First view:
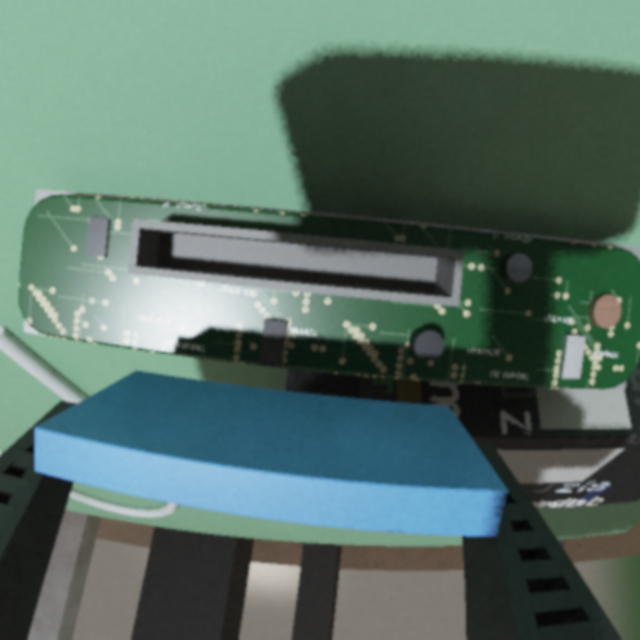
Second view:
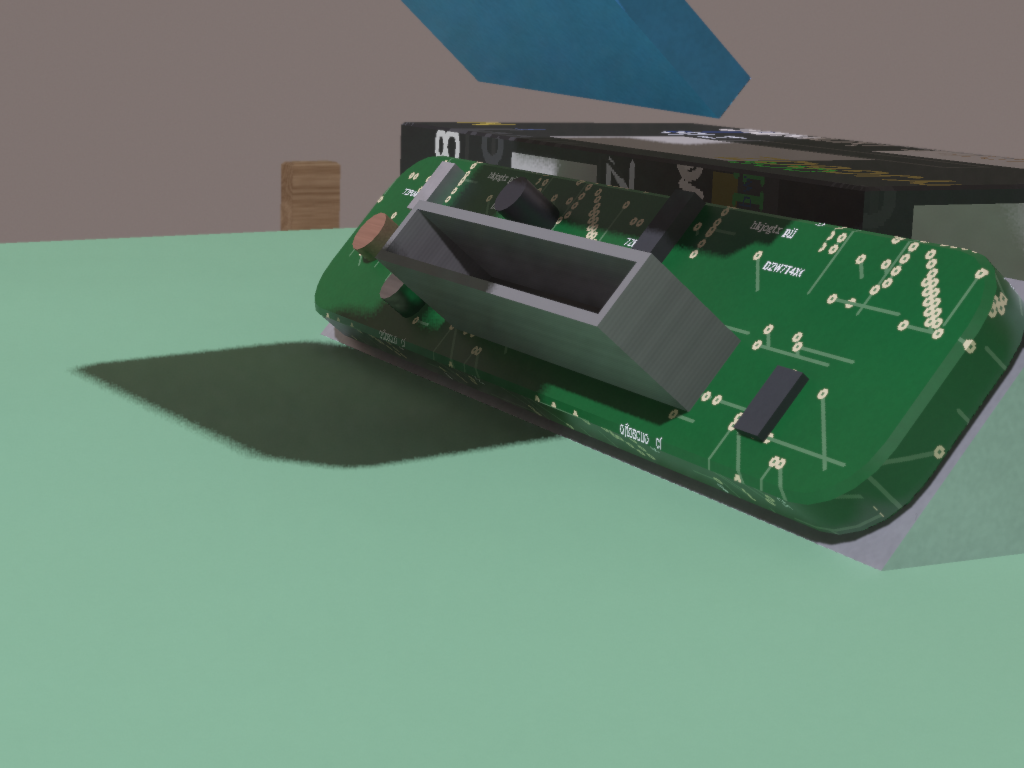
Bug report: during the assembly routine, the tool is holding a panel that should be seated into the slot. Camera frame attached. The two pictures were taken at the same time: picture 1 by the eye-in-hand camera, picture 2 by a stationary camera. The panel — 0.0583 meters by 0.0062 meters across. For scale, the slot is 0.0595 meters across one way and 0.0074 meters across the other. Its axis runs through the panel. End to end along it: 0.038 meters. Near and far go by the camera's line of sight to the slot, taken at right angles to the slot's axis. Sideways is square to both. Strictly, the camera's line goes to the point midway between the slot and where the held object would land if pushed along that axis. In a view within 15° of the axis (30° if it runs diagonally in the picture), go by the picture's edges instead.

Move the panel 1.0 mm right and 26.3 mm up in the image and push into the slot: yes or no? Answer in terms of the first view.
No. Swing the panel's tail end 3° right, pivoting on its leading end. Then make that move, and push it straight in.
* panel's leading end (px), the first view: (287, 407)
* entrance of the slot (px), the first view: (294, 262)
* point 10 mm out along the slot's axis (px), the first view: (292, 262)
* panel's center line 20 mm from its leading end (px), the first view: (276, 443)
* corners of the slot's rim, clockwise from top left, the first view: (139, 227), (455, 257), (452, 297), (135, 266)
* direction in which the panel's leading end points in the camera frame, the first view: [0.15, 0.01, 0.99]
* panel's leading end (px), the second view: (602, 80)
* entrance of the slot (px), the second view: (497, 255)
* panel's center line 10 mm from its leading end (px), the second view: (553, 27)
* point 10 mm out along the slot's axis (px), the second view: (443, 205)
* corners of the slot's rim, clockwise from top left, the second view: (417, 208), (637, 261), (598, 314), (385, 250)
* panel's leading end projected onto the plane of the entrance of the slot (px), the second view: (614, 93)
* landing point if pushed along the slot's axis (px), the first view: (288, 404)
